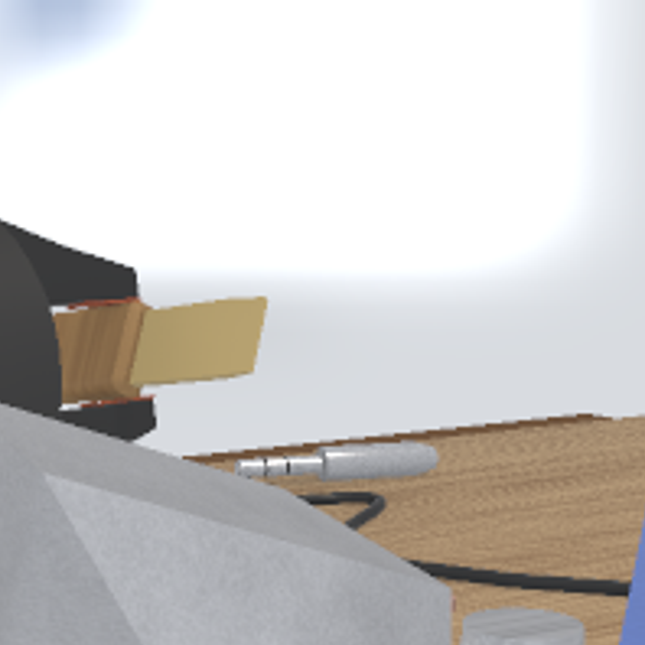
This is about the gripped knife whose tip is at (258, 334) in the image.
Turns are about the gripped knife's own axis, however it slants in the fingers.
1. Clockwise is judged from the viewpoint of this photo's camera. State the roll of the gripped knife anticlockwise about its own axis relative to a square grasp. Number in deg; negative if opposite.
-25

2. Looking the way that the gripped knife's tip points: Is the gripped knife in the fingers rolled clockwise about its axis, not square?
No

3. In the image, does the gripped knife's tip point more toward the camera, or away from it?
Toward

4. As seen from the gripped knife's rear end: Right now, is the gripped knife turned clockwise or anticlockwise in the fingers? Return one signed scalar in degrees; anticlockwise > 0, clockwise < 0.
+25

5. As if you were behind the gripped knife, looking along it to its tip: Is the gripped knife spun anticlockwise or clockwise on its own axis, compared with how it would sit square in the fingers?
Anticlockwise
